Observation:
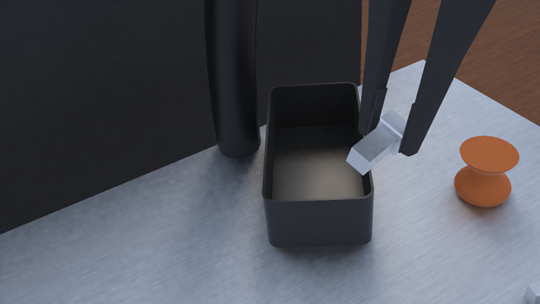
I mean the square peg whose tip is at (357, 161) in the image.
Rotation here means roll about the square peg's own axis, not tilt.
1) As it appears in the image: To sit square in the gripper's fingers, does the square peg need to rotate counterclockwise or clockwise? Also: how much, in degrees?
Counterclockwise, 20°
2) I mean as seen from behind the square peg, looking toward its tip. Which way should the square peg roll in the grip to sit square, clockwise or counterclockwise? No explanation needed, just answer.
Clockwise
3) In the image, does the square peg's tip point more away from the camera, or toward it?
Toward
